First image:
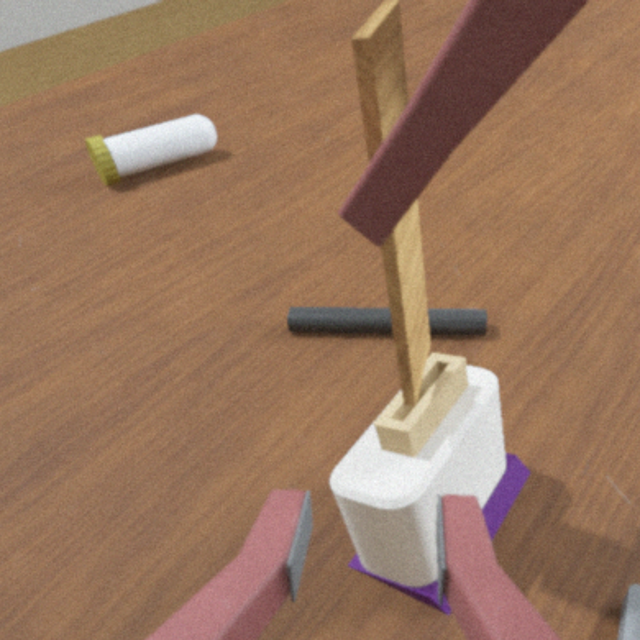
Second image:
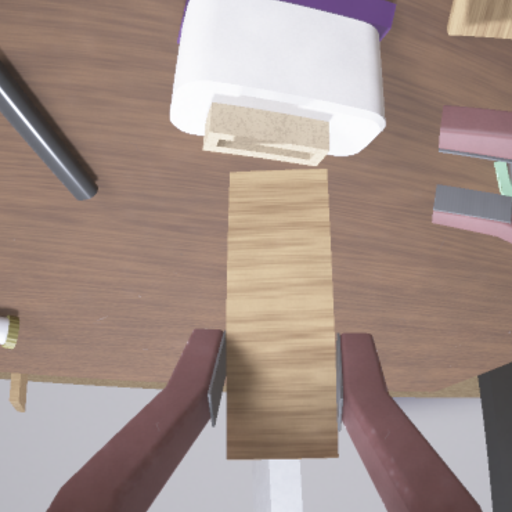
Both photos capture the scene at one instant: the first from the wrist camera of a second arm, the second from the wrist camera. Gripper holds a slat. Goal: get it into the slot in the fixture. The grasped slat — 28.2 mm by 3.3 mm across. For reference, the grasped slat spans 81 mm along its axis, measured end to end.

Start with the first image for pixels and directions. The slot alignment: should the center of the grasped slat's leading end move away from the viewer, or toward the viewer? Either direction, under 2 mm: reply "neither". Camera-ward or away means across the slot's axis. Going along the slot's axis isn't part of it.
Away

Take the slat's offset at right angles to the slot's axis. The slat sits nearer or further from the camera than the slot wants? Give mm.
Nearer, 4.2 mm.

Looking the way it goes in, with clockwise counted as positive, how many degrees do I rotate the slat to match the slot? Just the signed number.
+20.0

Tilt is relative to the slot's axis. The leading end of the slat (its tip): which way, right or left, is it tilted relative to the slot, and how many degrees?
Left, 4.4°

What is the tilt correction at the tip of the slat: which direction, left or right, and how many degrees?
Right, 4.4°

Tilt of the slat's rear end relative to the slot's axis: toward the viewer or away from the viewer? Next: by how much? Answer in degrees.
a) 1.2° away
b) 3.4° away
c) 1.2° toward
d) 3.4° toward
d
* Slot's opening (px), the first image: [421, 389]
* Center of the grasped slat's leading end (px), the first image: [417, 374]
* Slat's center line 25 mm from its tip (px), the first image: [408, 294]
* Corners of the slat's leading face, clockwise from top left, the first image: [419, 345], [430, 345], [415, 406], [403, 406]
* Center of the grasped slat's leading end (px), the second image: [278, 172]
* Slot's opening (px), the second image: [265, 149]
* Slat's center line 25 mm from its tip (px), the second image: [279, 250]
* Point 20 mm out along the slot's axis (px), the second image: [263, 210]
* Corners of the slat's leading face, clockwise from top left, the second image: [229, 171], [326, 168], [326, 174], [231, 177]
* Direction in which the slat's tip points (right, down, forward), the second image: [-0.02, -0.97, 0.23]
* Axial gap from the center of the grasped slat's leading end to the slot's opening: 8.3 mm
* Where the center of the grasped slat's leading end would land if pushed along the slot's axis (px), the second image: [279, 147]
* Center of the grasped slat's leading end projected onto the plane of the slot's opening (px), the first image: [422, 397]
